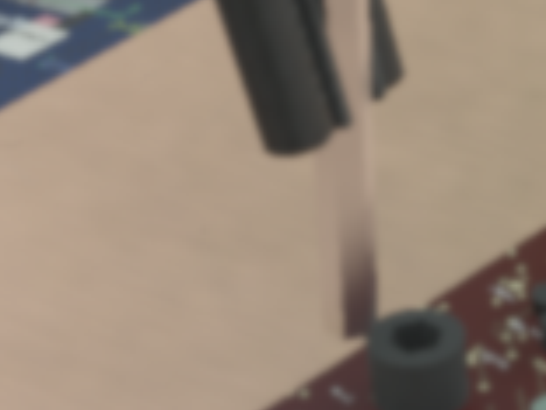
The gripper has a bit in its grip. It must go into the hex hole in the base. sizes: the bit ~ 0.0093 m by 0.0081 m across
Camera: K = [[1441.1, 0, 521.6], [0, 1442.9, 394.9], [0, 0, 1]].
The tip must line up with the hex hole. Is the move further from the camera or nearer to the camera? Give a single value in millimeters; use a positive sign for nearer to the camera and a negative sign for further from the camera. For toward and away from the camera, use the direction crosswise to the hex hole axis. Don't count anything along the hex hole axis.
3.5
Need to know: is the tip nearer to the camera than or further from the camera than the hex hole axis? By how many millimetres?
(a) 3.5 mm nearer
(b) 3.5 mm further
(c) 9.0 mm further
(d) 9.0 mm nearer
b
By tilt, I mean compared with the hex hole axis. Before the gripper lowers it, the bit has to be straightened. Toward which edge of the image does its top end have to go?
Left
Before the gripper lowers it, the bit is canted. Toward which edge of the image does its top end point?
Right
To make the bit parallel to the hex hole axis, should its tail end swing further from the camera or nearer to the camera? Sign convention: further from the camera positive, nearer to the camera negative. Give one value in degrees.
-3.1
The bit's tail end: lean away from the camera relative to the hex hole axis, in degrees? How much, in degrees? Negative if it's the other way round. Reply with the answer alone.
3.1
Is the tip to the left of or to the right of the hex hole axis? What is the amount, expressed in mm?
Left, 10.3 mm
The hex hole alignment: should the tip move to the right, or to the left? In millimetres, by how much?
Right, 10.3 mm
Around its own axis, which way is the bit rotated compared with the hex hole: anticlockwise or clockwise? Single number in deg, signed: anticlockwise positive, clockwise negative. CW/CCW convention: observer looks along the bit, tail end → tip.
0.6
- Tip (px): (351, 328)
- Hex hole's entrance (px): (415, 336)
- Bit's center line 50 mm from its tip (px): (337, 35)
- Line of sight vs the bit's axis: 57.8 degrees
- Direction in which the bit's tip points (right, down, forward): [-0.03, 0.82, 0.57]
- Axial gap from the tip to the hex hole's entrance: 0.4 mm
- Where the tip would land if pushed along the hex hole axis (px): (351, 330)
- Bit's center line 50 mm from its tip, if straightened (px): (315, 44)
